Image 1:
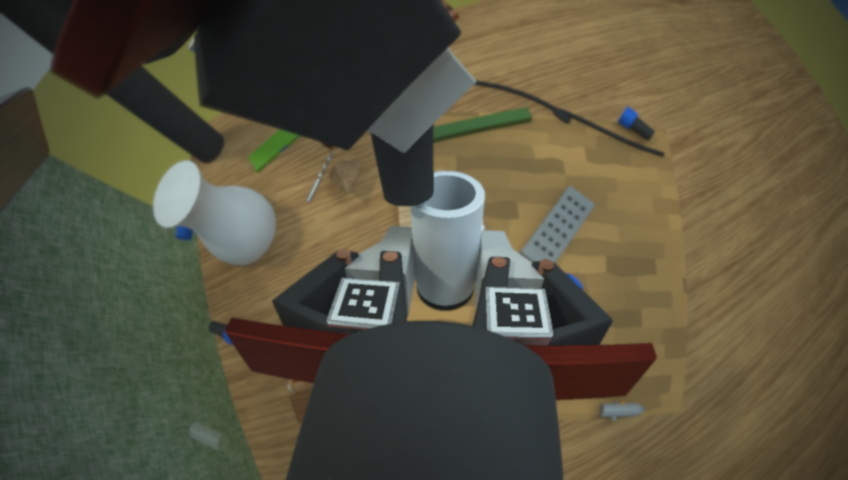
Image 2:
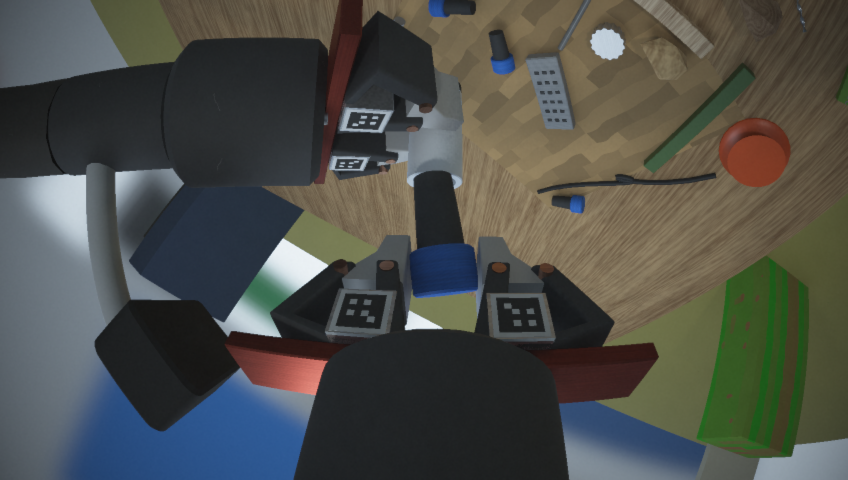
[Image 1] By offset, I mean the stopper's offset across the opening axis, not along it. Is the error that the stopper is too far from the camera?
No
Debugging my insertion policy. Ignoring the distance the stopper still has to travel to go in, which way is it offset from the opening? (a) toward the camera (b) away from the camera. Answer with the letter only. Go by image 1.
a
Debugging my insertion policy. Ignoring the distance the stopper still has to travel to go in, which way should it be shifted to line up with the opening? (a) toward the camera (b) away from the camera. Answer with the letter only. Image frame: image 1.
b
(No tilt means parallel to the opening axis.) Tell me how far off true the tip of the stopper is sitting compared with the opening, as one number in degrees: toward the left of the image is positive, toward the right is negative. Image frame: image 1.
-2°
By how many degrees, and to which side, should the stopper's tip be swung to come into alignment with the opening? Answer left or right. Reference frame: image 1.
2 degrees, left
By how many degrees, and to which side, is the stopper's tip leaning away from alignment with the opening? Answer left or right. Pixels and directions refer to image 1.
2 degrees, right
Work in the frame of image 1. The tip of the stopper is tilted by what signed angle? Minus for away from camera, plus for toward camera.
+8°
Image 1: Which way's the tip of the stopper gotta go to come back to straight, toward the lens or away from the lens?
Away
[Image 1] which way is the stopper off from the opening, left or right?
left
